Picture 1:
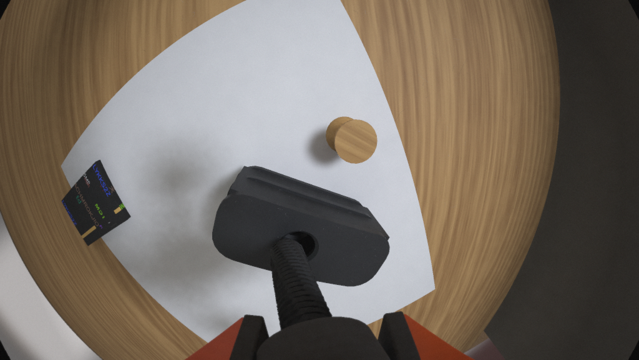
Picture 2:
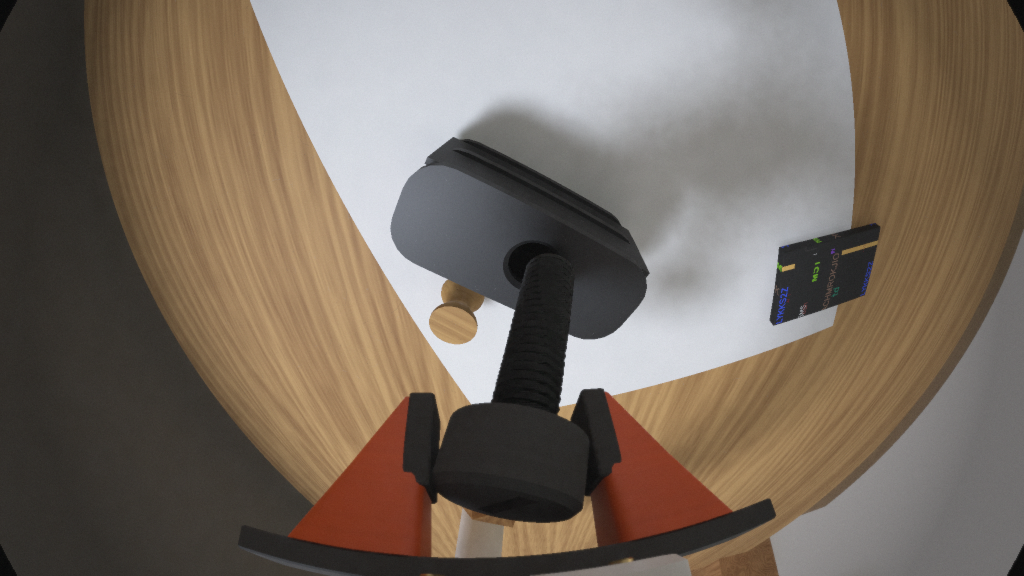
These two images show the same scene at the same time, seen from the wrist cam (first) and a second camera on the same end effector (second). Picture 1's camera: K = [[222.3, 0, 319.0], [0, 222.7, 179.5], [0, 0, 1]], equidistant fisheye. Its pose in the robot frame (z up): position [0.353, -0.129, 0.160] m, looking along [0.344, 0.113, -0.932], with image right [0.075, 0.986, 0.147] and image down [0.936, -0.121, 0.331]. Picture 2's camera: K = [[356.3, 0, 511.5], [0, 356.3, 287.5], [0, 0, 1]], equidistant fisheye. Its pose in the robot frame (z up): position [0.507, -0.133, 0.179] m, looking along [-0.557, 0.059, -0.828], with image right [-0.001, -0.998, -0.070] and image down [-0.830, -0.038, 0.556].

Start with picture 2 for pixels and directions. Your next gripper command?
Tilt the grasped fastener's tail end 7° right and 8° closer to the camera, pivoting on its leading end. Shift the grasped fastener 6.9 mm left. Then slide it straight in.
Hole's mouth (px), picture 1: [298, 248]
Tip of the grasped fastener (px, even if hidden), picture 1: [286, 253]
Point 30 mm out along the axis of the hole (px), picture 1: [302, 284]
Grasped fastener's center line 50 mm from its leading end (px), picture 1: [303, 313]
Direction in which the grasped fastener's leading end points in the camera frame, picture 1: [-0.25, -0.18, 0.95]
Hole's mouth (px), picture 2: [533, 267]
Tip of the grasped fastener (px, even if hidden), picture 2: [550, 272]
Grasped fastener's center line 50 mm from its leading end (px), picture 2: [531, 376]
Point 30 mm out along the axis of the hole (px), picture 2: [531, 312]
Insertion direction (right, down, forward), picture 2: [0.07, -0.56, 0.83]
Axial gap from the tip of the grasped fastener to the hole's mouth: 3.3 mm
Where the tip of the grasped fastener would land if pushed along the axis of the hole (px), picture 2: [550, 268]
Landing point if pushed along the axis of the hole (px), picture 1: [286, 249]
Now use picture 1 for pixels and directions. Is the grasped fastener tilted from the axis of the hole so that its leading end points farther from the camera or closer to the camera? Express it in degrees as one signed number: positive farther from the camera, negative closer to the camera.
8
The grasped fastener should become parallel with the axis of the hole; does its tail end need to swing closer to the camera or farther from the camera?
Farther
